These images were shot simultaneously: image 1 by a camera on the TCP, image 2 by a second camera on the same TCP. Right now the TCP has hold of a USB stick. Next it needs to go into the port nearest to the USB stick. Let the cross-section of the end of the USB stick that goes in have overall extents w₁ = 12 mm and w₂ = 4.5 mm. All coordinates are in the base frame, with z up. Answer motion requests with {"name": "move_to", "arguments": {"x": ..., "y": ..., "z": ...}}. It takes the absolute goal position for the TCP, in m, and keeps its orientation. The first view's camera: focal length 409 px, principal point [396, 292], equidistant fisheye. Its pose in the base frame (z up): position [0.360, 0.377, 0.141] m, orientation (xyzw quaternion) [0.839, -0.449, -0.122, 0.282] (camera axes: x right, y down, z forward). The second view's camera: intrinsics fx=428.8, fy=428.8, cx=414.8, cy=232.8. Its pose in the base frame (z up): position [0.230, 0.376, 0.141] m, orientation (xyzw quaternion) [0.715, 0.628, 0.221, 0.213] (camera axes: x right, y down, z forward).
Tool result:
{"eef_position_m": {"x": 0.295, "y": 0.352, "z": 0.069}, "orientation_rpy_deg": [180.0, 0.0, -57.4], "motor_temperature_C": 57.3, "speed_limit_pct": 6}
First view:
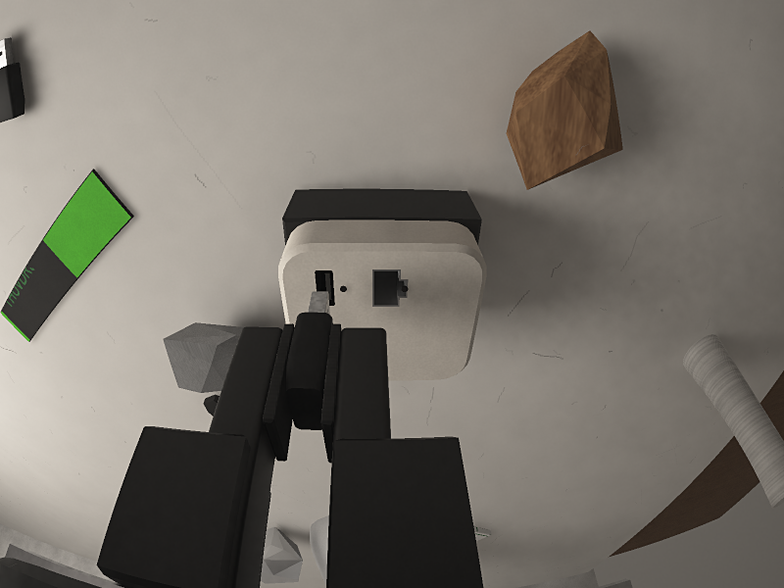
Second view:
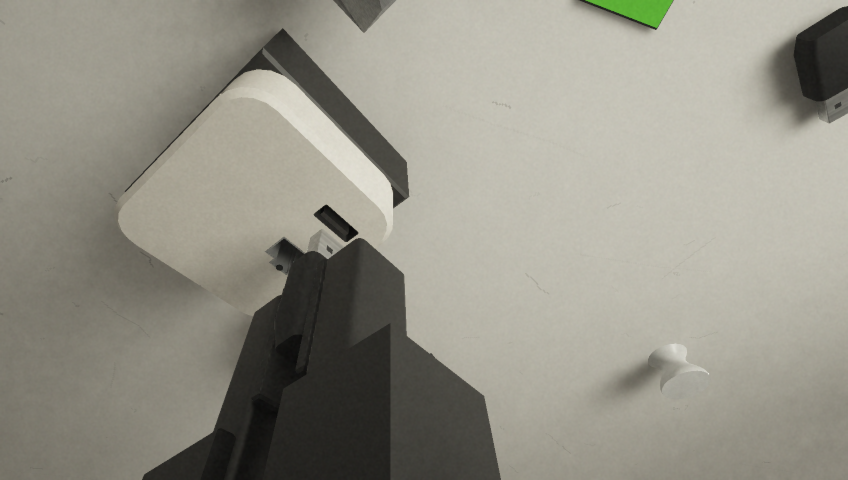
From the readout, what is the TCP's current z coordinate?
0.069
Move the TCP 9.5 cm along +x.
{"name": "move_to", "arguments": {"x": 0.390, "y": 0.352, "z": 0.069}}
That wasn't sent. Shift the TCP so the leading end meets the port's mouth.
{"name": "move_to", "arguments": {"x": 0.295, "y": 0.352, "z": 0.059}}
